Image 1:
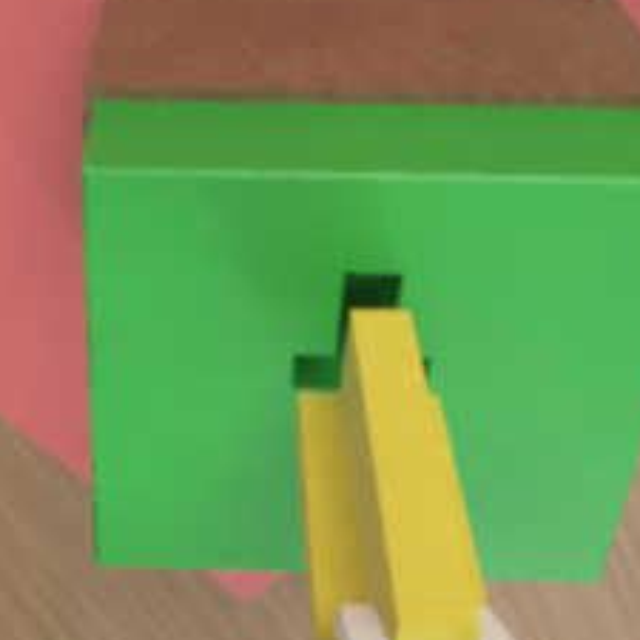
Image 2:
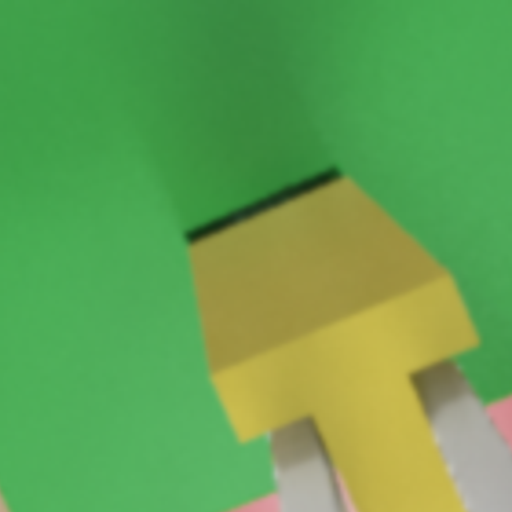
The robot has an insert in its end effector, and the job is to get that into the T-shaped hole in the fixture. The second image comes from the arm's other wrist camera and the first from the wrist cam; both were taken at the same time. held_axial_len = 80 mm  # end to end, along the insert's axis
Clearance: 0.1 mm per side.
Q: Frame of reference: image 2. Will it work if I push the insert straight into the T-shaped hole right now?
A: Yes. It's lined up and straight, so slide it straight in.
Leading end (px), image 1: (371, 371)
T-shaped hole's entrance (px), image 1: (365, 335)
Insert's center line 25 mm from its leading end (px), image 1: (384, 451)
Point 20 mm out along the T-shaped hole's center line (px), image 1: (375, 393)
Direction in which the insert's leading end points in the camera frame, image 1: [0.06, -0.63, 0.77]
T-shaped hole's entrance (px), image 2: (293, 273)
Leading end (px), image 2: (301, 288)
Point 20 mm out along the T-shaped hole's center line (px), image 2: (306, 298)
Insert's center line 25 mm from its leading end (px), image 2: (319, 323)
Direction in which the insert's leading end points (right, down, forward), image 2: [0.09, -0.17, 0.98]
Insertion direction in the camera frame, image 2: [0.09, -0.18, 0.98]
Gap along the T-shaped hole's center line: 13 mm
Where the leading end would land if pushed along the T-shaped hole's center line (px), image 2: (293, 273)
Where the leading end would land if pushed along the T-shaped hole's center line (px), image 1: (365, 335)
